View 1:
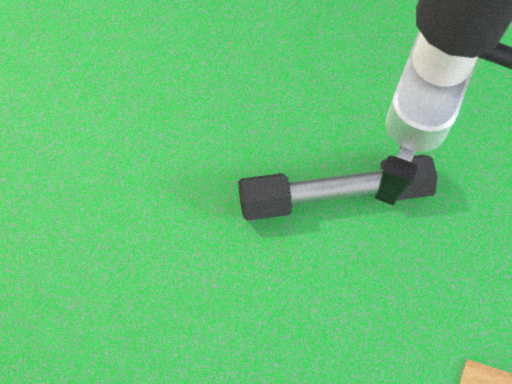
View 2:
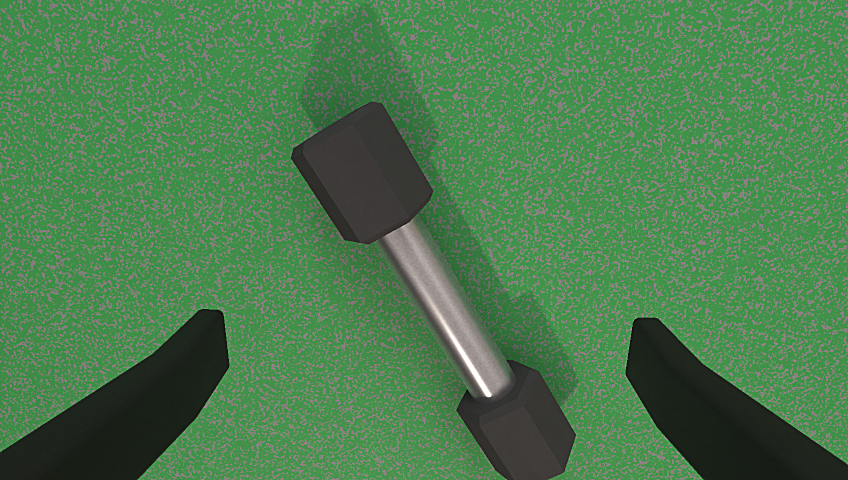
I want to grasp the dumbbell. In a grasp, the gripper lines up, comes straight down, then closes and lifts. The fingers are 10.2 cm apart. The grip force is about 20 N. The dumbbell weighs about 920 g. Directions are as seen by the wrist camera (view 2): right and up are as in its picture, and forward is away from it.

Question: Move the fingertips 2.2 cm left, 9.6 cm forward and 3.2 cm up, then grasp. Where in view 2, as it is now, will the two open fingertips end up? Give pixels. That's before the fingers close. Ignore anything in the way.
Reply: [255, 224] and [495, 228]

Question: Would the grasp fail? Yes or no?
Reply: Yes
